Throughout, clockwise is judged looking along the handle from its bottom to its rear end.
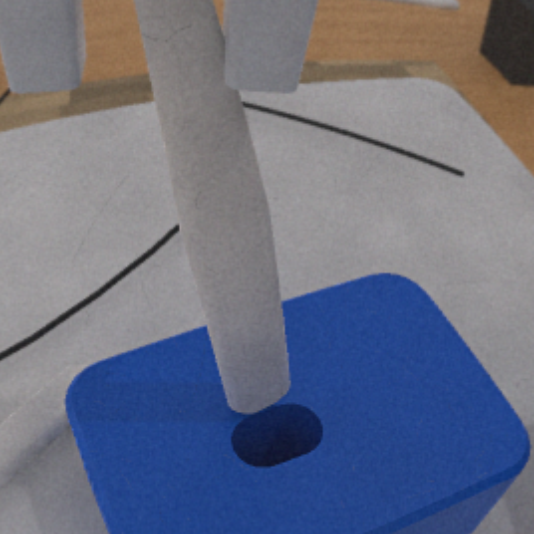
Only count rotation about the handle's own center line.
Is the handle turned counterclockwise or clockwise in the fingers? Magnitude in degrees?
Clockwise, 22°
